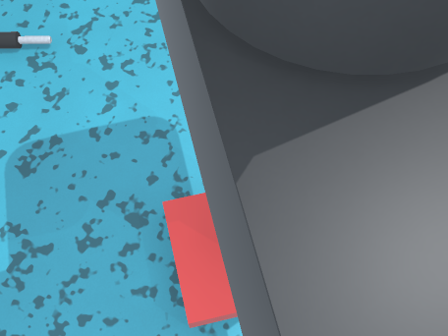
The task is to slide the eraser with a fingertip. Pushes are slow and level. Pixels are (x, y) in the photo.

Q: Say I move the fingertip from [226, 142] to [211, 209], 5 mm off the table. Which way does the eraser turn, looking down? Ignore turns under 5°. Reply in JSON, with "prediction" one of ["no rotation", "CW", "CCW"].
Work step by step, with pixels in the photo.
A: In the photo, it goes mostly down.
The center of mass is at [200, 257].
The push's line passes through the center of mass.
Pushing down, through the center of mass, slides it with almost no turn.
Answer: {"prediction": "no rotation"}
